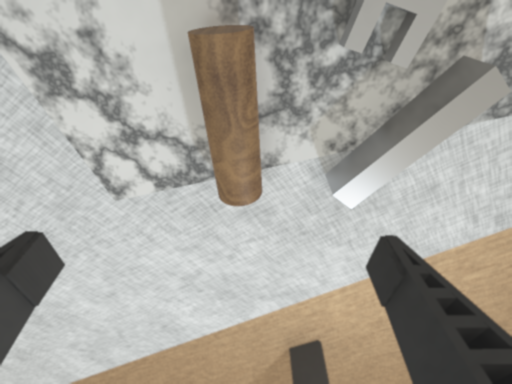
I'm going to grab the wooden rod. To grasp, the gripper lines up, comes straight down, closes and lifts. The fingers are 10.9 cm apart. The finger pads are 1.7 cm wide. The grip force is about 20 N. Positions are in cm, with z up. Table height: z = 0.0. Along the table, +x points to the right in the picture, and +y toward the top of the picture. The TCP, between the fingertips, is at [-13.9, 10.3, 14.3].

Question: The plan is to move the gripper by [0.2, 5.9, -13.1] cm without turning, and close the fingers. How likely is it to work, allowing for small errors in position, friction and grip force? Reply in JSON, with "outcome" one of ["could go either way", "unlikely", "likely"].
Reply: {"outcome": "could go either way"}

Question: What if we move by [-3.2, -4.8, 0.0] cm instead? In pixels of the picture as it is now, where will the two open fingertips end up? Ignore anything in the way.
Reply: [36, 318] and [276, 318]

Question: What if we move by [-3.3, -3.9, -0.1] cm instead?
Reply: [21, 306] and [272, 306]

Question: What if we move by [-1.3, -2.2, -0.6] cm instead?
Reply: [58, 272] and [321, 273]

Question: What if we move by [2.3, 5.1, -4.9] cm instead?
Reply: [130, 52] and [421, 62]

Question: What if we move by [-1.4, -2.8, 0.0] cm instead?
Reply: [52, 293] and [319, 294]

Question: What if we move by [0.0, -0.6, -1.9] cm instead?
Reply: [89, 221] and [351, 224]

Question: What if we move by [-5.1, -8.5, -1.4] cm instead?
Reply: [51, 324] and [239, 324]
